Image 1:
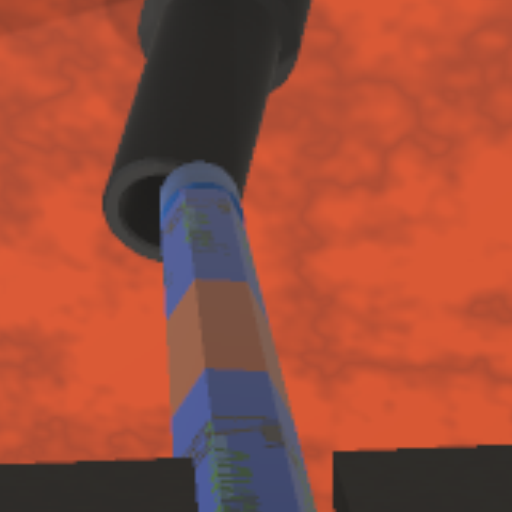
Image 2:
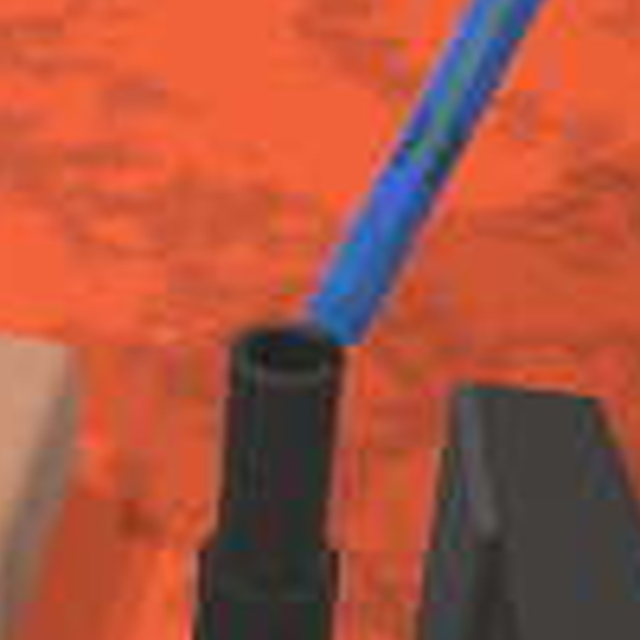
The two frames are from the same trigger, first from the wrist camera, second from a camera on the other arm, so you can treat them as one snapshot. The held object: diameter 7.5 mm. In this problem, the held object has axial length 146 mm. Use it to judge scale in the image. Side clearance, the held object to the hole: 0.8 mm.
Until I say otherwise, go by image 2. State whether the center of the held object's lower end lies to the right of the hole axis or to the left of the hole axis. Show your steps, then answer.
Leading end at [329, 335], hole at [287, 351]
Gap along the axis ≈ 1.6 mm
Pushed straight in, it lands at [328, 347]
Its miss has a component of 40.3 px to the right
Scale that way ≈ 8.98 px/mm
Offset = 40.3 / 8.98 = 4.5 mm
=> Right
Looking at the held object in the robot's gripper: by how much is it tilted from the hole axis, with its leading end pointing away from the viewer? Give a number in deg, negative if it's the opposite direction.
-23
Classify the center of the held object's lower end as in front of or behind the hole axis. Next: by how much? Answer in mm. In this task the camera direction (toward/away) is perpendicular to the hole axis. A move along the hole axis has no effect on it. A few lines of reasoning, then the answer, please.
Image 2: leading end at [329, 335], hole at [287, 351]
Image 1: leading end at [198, 199], hole at [168, 214]
Let g be the gap along the axis, d the offset away from image 2's camera, and s the offset to the right in image 2
s ≈ 4.5 mm
In image 2 it looks 2.1 mm out along the axis: 0.84 g + 0.54 d - 0.01 s = 2.1
In image 1 it looks -2.1 mm out along the axis: 0.64 g - 0.58 d - 0.5 s = -2.1
Solving: g = 1.6 mm, d = 1.5 mm
=> Behind, 1.5 mm
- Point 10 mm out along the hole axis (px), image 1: [148, 281]
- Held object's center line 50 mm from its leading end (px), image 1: [214, 302]
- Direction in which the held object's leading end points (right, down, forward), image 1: [0.00, -0.20, 0.98]
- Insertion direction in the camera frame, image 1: [0.19, -0.65, 0.74]
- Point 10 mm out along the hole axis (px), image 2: [293, 273]
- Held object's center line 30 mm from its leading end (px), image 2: [457, 93]
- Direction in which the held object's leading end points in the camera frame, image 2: [-0.46, 0.87, 0.20]
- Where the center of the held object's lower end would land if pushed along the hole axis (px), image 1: [201, 189]
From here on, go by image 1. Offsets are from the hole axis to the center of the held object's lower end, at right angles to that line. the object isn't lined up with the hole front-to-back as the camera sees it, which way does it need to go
back, away from the camera
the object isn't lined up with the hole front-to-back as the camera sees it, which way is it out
forward, toward the camera
